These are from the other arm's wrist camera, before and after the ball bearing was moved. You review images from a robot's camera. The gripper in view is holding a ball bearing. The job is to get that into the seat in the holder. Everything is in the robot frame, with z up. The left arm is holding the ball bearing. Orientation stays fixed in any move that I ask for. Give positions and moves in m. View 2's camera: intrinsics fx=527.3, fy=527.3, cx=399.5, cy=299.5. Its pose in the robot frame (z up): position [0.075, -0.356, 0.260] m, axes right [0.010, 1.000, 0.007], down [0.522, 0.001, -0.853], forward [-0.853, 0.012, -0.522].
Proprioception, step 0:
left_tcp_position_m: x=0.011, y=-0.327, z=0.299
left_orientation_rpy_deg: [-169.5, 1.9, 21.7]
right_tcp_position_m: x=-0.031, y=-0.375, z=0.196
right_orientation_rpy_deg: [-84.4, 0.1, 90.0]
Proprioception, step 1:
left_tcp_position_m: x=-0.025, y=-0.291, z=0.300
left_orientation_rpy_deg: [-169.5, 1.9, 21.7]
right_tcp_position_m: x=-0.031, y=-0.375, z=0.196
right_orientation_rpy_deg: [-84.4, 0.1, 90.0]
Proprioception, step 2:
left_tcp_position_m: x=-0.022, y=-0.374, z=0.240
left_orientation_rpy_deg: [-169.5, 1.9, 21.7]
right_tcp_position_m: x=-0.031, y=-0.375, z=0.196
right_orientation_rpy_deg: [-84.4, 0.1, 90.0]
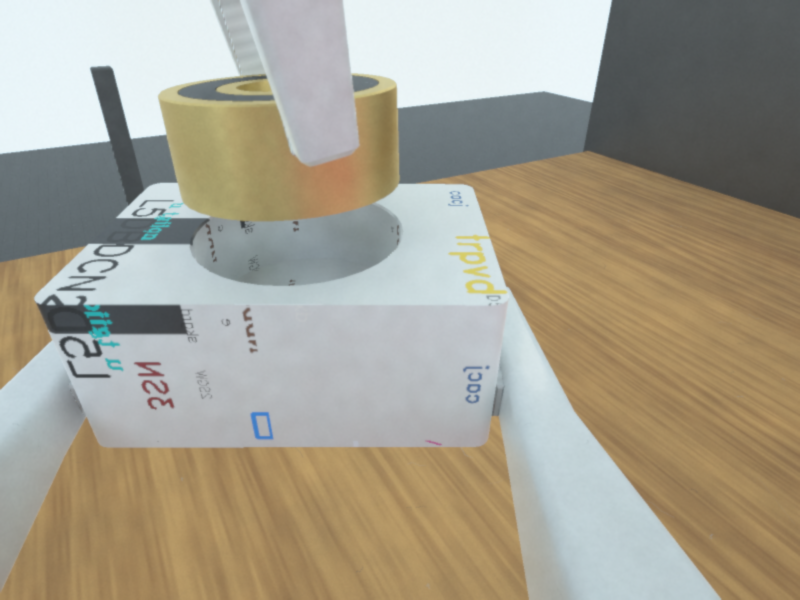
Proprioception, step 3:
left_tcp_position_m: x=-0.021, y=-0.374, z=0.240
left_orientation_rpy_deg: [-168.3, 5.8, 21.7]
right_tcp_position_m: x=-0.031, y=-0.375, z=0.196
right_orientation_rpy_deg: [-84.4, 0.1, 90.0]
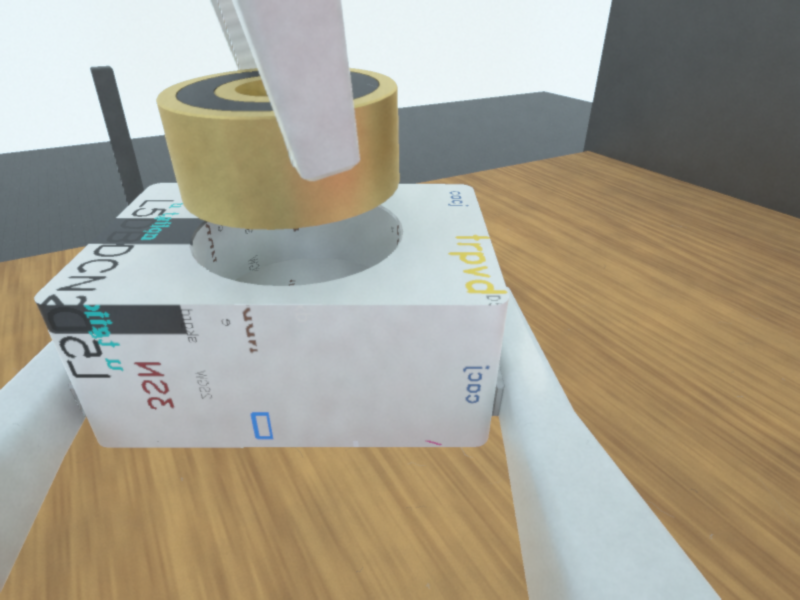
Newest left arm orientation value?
[-168.3, 5.8, 21.7]

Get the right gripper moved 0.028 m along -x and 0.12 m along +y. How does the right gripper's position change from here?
x=-0.028, y=0.120, z=0.000
